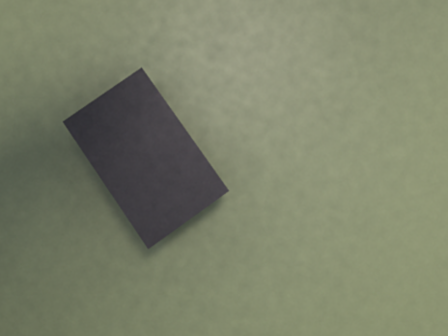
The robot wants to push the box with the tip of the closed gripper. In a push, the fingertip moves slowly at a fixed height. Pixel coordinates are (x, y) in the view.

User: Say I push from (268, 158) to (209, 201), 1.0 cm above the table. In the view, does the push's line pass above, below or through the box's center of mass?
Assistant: Below it

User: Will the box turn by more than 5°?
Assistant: Yes
